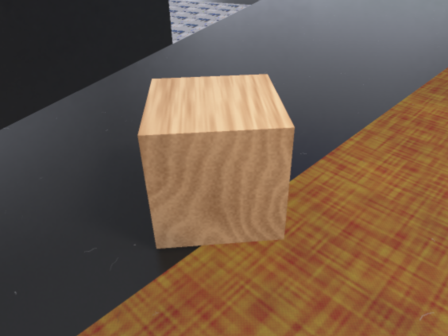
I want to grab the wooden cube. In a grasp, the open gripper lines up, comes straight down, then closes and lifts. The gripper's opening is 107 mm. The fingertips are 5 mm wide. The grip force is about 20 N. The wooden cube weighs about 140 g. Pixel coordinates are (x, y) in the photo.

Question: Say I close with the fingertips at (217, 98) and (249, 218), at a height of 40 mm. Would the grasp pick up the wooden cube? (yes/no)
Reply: yes
